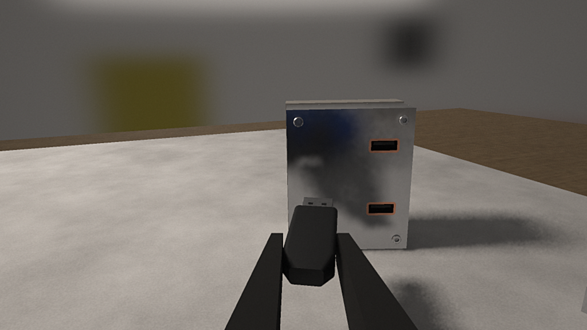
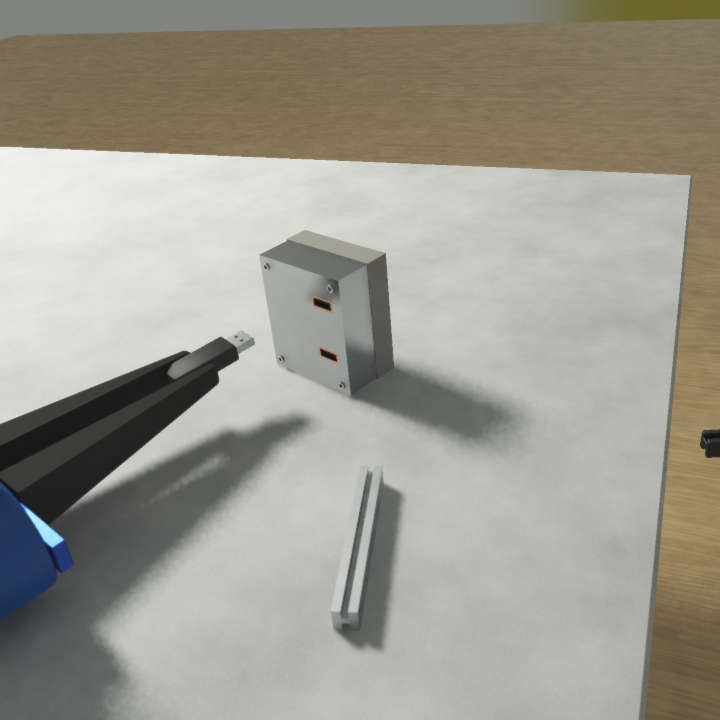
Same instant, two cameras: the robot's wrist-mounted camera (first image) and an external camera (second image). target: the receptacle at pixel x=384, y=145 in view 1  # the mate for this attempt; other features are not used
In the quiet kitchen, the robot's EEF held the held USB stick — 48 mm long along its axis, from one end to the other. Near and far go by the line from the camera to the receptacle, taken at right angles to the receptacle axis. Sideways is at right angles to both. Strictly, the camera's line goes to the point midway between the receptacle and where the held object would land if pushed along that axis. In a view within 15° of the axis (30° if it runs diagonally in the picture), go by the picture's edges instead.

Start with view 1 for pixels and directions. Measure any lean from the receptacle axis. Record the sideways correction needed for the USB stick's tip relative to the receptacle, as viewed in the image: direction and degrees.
Left, 9°
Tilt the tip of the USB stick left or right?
Left
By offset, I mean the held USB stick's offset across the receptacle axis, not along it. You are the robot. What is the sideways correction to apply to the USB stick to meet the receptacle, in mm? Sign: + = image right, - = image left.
+36.9 mm
